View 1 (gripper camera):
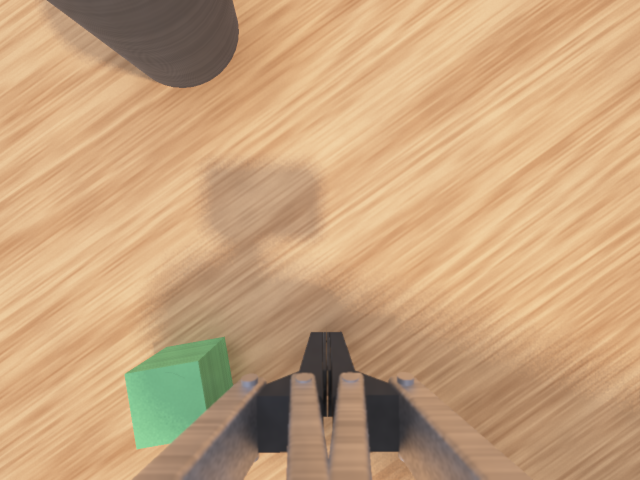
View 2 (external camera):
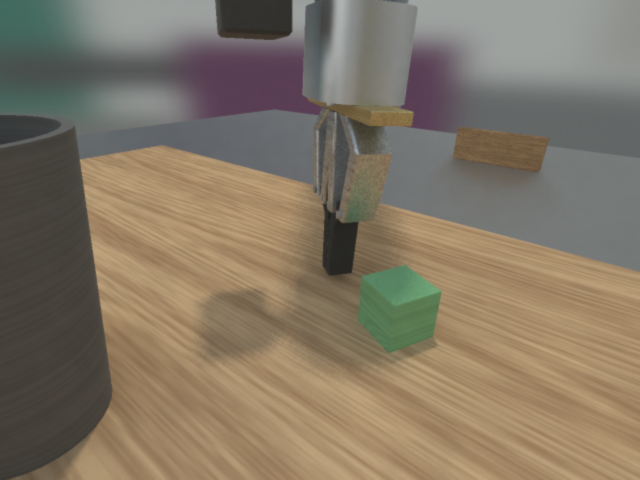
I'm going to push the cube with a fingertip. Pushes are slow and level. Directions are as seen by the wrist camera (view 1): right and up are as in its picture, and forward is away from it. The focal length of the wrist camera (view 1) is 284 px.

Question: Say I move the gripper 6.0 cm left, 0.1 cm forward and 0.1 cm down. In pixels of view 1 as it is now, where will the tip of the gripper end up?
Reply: (190, 349)

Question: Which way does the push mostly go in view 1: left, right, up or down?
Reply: left

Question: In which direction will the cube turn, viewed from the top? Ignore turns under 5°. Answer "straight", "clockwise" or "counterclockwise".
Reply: counterclockwise

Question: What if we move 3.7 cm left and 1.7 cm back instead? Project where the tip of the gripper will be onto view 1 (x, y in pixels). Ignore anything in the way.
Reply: (228, 366)

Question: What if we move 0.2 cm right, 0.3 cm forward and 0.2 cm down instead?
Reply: (330, 350)

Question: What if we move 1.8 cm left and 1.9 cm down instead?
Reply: (285, 392)
